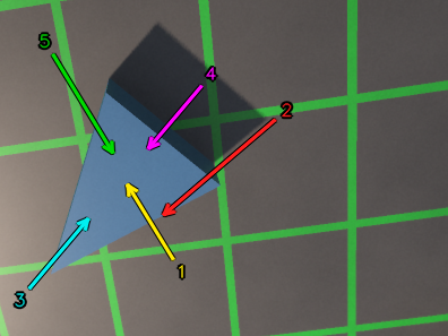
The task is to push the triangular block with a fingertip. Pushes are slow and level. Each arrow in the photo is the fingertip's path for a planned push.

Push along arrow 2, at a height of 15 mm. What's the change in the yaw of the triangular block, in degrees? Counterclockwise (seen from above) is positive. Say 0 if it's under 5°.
-39
